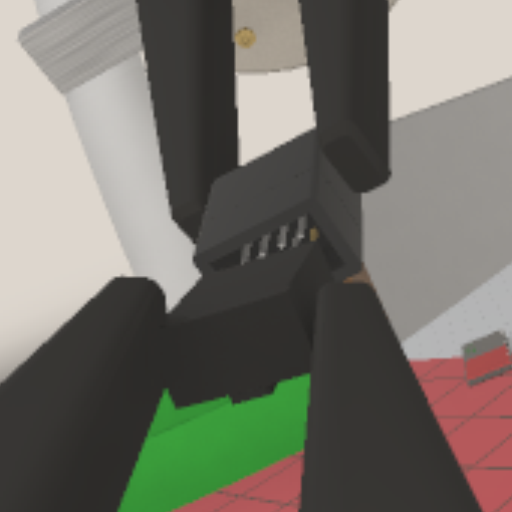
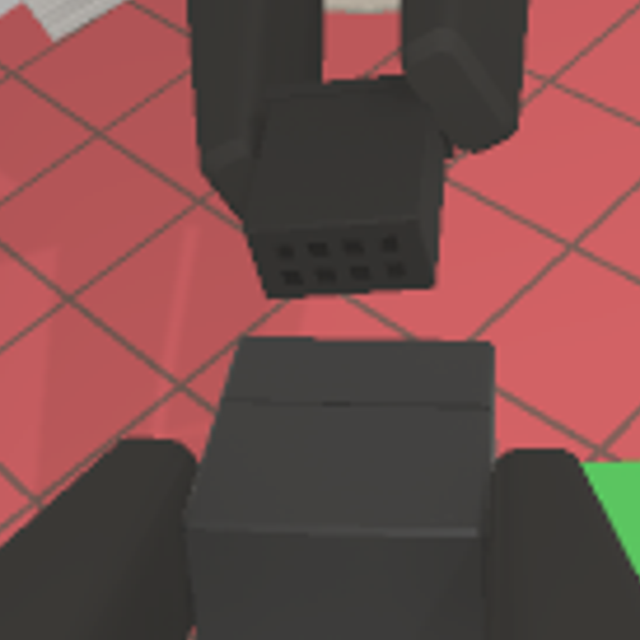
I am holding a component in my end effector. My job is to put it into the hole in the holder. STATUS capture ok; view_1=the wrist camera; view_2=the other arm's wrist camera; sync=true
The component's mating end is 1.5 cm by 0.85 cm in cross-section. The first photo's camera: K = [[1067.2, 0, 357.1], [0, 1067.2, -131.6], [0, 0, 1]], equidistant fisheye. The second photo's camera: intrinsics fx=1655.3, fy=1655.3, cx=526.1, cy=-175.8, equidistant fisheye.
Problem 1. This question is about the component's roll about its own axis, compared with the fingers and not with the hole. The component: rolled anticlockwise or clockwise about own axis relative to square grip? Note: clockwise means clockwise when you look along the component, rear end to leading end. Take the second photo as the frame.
anticlockwise

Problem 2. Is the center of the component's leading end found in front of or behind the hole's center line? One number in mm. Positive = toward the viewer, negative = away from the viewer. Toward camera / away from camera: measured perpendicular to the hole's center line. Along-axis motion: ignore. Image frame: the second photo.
4

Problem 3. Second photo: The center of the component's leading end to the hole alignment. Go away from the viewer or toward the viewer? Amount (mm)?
away, 4 mm

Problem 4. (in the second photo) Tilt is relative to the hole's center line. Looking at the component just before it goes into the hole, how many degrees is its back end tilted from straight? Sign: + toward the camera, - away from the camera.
+14.9°

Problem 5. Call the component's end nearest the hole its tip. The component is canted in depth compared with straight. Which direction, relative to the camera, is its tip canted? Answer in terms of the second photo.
Away from the camera

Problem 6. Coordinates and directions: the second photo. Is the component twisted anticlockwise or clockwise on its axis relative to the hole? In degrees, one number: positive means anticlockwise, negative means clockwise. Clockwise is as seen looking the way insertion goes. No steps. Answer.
-8.0
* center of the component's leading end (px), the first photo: (273,289)
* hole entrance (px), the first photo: (277,264)
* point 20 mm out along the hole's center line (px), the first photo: (266,349)
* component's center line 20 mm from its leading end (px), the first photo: (230,352)
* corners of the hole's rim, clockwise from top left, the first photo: (209,263), (309,213), (346,265), (246,313)
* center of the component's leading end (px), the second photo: (339,261)
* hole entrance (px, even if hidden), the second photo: (368,410)
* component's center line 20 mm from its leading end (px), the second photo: (362,116)
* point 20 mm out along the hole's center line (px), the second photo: (387,287)
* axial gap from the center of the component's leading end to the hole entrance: 16 mm
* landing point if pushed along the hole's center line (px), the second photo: (318,357)
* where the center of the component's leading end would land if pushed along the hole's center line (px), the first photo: (281,226)

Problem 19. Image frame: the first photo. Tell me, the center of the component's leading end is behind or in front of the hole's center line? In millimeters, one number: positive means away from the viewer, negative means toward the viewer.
-6

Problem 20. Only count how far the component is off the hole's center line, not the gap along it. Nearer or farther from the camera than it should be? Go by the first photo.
nearer
